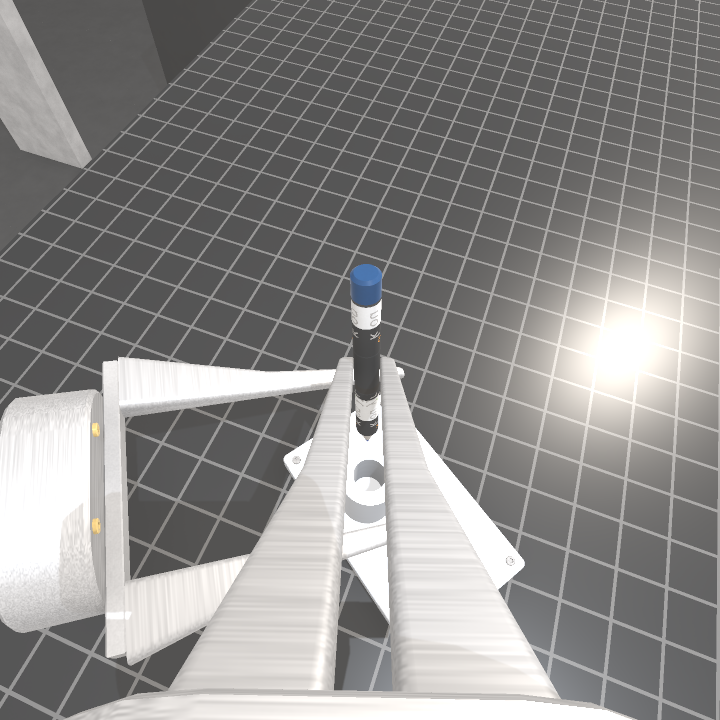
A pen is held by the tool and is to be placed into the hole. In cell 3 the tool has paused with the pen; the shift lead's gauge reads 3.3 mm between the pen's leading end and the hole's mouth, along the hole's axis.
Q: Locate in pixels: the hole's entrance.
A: (369, 475)

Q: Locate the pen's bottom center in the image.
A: (367, 440)

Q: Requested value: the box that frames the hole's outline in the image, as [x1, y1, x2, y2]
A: [353, 459, 386, 491]

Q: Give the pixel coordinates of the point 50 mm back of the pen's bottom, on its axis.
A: (366, 370)

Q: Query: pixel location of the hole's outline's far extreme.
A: (371, 459)

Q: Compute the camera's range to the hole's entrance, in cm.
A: 21.8 cm

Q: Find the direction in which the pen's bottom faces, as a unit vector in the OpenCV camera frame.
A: [0.02, 0.62, 0.78]

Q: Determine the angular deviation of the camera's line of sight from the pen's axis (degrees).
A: 29°

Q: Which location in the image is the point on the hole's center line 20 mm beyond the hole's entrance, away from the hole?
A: (372, 459)

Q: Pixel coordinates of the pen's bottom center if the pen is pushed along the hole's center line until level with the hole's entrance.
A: (367, 443)

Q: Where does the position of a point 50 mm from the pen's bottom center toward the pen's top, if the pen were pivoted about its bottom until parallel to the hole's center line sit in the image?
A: (373, 386)

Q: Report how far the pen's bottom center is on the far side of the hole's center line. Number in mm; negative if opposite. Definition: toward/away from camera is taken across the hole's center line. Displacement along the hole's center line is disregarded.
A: 13.9

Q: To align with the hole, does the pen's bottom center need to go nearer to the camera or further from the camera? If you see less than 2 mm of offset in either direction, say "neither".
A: Nearer

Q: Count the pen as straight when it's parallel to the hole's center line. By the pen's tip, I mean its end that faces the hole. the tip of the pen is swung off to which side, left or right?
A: right

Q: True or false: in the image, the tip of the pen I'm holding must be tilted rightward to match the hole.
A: False

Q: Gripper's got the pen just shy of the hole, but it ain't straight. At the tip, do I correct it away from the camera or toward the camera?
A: Away

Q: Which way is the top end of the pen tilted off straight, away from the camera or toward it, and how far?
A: Away from the camera, 7 degrees

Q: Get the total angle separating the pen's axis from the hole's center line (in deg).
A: 8°
